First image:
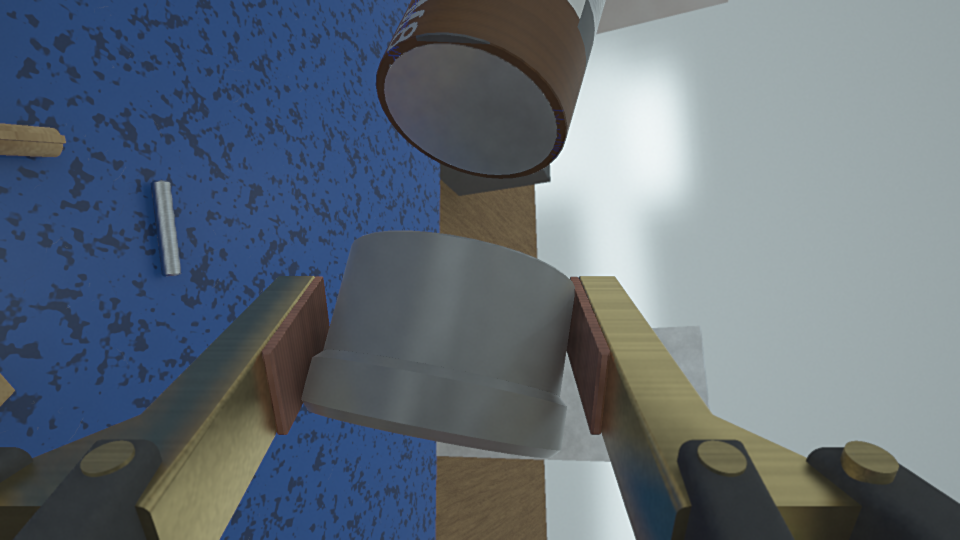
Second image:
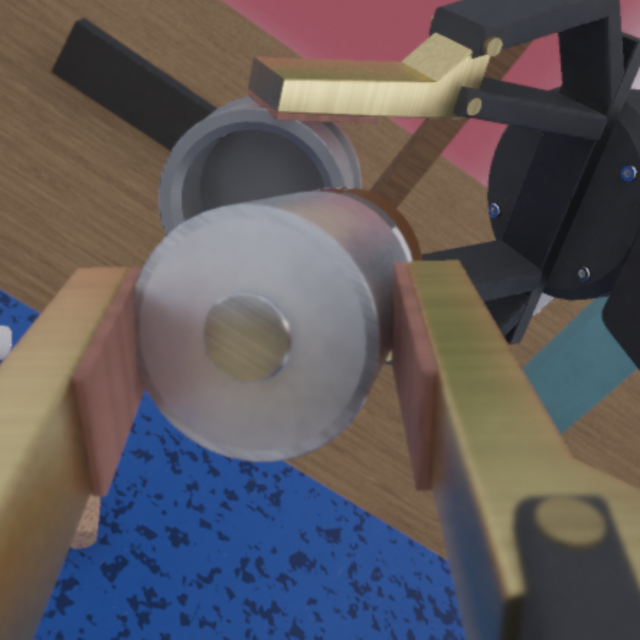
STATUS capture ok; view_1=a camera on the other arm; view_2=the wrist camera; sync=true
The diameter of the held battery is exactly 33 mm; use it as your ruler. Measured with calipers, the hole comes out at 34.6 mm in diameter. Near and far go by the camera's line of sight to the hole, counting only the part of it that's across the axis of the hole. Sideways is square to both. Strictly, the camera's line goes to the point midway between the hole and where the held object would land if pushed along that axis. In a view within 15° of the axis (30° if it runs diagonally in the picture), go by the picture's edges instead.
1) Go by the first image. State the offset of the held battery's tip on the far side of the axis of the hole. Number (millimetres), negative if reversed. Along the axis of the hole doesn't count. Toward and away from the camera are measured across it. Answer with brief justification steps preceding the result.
The first image: tip at [468, 118], hole at [463, 272]
The second image: tip at [341, 267], hole at [252, 206]
Let g be the gap along the axis, d the offset away from the first image's camera, and s the offset to the right in the first image
s ≈ -4.8 mm
In the first image it looks 25.3 mm out along the axis: 0.97 g - 0.25 d - 0.01 s = 25.3
In the second image it looks 21.8 mm across the axis (right is positive): -0.82 d - 0.57 s = 21.8
Solving: g = 20.0 mm, d = -23.2 mm
So: -23.2
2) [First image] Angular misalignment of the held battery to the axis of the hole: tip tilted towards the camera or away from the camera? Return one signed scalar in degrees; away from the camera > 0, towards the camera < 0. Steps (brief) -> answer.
Tip at [468, 118]
20 mm back along its center line: [501, 35]
If it were straight, that would be at [490, 20]
The difference has a component of 11.0 px away from the camera
At about 3.96 px/mm, that's 11.0 / 3.96 = 2.8 mm
Its back end leans asin(2.8 / 20) = 8° that way, so its tip points towards the camera
So: -8
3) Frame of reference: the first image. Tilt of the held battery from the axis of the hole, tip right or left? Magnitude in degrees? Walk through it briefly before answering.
Tip at [468, 118]
20 mm back along its center line: [501, 35]
If it were straight, that would be at [490, 20]
The difference has a component of 13.3 px right
At about 5.59 px/mm, that's 13.3 / 5.59 = 2.4 mm
Its back end leans asin(2.4 / 20) = 7° that way, so its tip points left
So: left, 7 degrees
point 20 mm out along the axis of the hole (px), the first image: [481, 182]
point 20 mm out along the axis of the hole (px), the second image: [233, 226]
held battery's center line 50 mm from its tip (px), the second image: [273, 318]
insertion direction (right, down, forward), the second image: [0.12, -0.26, 0.96]
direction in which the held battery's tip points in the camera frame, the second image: [0.24, -0.12, 0.96]
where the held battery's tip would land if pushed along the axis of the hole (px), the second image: [348, 242]
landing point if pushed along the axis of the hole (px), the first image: [444, 230]
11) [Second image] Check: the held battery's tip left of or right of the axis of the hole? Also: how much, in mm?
right, 23.4 mm
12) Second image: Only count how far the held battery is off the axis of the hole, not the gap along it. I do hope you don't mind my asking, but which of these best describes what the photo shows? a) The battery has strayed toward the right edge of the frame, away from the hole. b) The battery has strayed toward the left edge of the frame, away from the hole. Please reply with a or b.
a
